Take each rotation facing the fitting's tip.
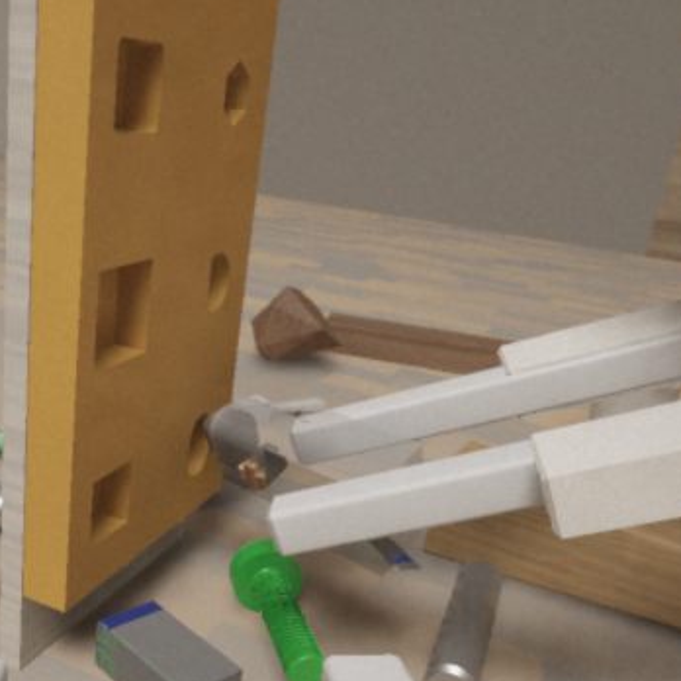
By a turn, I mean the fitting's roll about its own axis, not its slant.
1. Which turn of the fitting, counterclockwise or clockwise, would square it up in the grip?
Counterclockwise
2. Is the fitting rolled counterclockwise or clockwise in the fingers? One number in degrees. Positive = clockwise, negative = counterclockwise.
22
